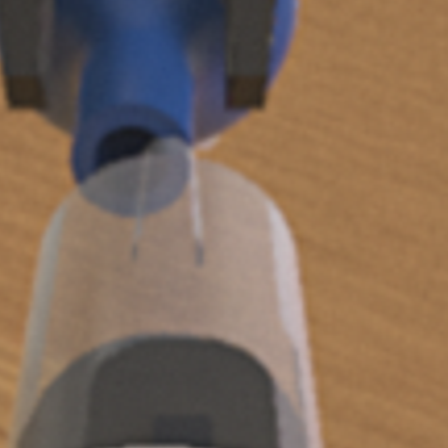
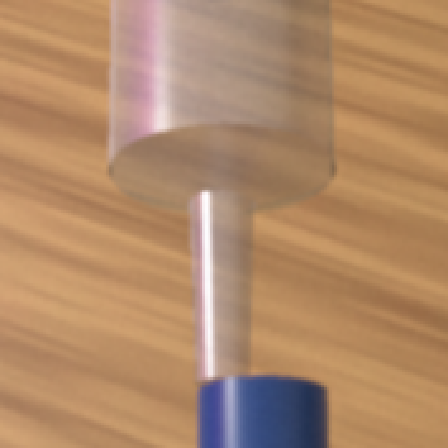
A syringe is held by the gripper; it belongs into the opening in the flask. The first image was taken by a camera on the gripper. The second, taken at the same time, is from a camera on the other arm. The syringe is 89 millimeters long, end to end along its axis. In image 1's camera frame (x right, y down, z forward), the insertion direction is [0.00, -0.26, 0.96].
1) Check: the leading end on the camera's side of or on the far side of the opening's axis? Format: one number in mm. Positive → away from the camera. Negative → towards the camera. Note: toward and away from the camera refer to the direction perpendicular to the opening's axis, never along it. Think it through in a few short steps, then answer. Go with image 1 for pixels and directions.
Image 1: leading end at x=169, y=160, opening at x=131, y=160
Image 2: leading end at x=222, y=384, opening at x=262, y=393
Let g be the gap along the axis, d the offset away from image 1's camera, and s the offset to the right in image 1
s ≈ 3.5 mm
In image 1 it looks -0.2 mm out along the axis: 0.44 g + 0.9 d - 0.02 s = -0.2
In image 2 it looks 0.8 mm out along the axis: 0.96 g - 0.27 d = 0.8
Solving: g = 0.7 mm, d = -0.5 mm
Answer: -0.5
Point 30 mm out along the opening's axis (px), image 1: x=119, y=339
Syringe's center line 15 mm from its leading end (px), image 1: x=168, y=241
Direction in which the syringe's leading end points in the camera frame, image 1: [0.00, -0.26, 0.96]
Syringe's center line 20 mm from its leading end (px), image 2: x=221, y=176
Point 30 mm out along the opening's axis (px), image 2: x=259, y=87
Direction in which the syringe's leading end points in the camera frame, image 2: [0.00, 0.96, -0.28]
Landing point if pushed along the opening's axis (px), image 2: x=222, y=391
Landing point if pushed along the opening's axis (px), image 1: x=169, y=157
